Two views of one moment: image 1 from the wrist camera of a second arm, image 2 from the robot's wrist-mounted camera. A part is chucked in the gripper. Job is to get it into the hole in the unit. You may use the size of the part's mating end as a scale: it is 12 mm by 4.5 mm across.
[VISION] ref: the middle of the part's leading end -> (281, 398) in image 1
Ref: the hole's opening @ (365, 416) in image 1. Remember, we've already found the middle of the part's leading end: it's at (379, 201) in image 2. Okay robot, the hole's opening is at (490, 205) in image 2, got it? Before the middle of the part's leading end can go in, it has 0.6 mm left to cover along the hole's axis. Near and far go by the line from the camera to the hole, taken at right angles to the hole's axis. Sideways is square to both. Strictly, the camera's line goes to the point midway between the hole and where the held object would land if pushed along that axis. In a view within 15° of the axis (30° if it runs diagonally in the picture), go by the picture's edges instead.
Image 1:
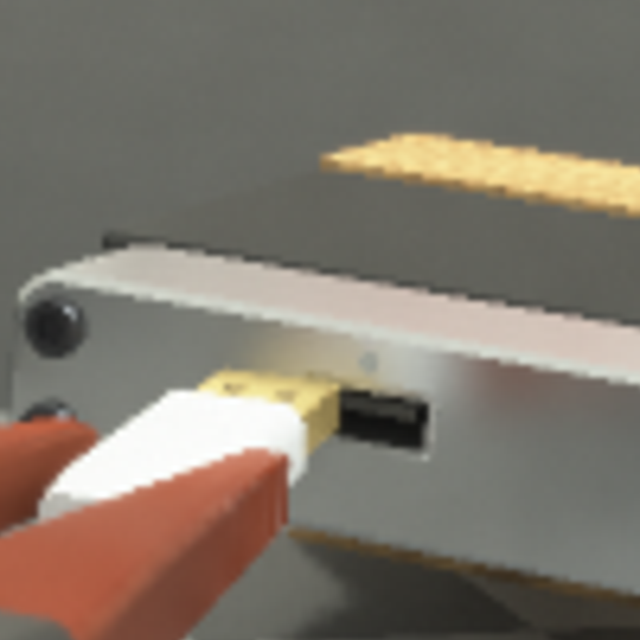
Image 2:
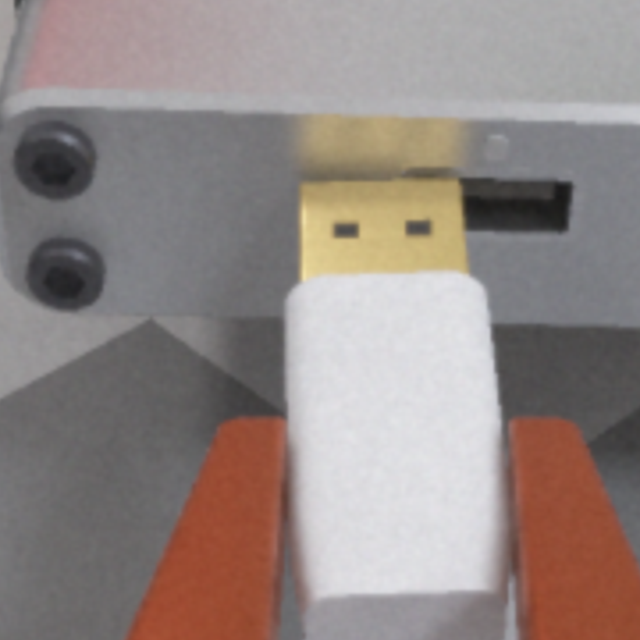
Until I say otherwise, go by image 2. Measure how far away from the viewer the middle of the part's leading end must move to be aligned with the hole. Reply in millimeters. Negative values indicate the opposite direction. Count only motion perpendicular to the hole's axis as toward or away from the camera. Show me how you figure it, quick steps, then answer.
Image 2: tip at (379, 201), hole at (490, 205)
Image 1: tip at (281, 398), hole at (365, 416)
Let g be the gap along the axis, d the offset away from image 2's camera, and s the offset to the right in image 2
s ≈ -8.4 mm
In image 2 it looks -1.0 mm out along the axis: 0.57 g + 0.82 d + 0.04 s = -1.0
In image 1 it looks -5.2 mm across the axis (down is positive): 0.87 d + 0.5 s = -5.2
Solving: g = 0.5 mm, d = -1.1 mm
So: 1.1
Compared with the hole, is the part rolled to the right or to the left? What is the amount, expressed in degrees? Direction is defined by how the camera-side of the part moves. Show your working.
Across its tip, its midline runs from (300, 203) to (458, 199)
Matched to the hole, that would run from (300, 201) to (458, 202)
So it's rolled about 2° to the left
So: left, 2 degrees
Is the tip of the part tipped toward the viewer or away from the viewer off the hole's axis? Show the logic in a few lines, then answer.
Tip at (379, 201)
30 mm back along its center line: (398, 503)
If it were straight, that would be at (380, 469)
The difference has a component of 36.5 px away from the viewer
At about 11.34 px/mm, that's 36.5 / 11.34 = 3.2 mm
Its rear end leans asin(3.2 / 30) = 6° that way, so its tip points toward the viewer
So: toward
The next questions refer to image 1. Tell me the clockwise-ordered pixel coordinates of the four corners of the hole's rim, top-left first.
(307, 380), (429, 402), (424, 453), (303, 430)
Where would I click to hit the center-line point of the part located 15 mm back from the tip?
(221, 446)
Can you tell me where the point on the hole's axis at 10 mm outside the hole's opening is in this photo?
(325, 437)
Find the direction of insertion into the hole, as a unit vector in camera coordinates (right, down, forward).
[0.34, -0.27, 0.90]
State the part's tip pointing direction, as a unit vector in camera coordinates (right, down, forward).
[0.31, -0.37, 0.88]
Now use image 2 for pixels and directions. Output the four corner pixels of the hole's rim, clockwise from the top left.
(410, 175), (574, 180), (567, 233), (407, 229)
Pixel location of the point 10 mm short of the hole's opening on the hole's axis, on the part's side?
(496, 283)
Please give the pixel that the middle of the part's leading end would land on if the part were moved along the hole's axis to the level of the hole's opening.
(379, 197)
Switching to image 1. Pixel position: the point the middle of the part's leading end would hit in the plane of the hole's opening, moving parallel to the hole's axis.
(283, 397)
